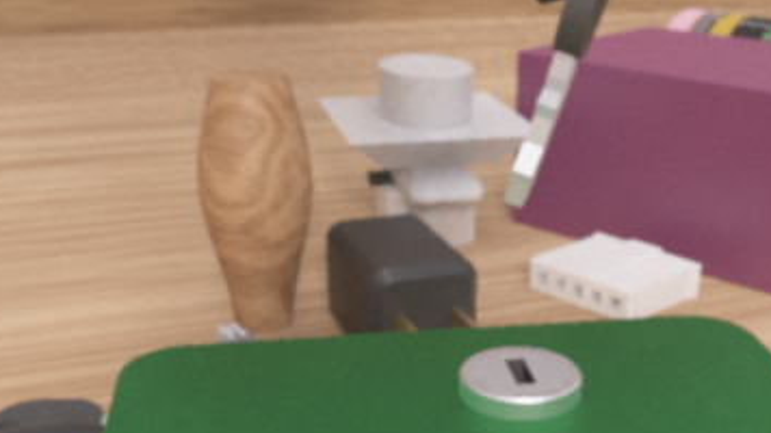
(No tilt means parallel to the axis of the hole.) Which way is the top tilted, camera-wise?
Away from the camera.

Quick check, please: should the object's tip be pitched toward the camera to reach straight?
No

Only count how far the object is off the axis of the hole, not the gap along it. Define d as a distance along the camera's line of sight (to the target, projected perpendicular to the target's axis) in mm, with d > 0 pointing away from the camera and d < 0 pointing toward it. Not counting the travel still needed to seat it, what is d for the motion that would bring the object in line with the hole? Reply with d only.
3.2

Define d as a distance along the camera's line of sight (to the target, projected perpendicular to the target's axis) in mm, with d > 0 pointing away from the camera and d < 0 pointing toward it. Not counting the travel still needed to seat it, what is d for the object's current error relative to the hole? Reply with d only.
-3.2

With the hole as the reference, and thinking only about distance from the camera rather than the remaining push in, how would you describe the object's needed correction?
Further from the camera

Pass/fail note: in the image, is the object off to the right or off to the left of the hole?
Off to the left

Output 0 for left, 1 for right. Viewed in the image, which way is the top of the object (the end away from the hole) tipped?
1
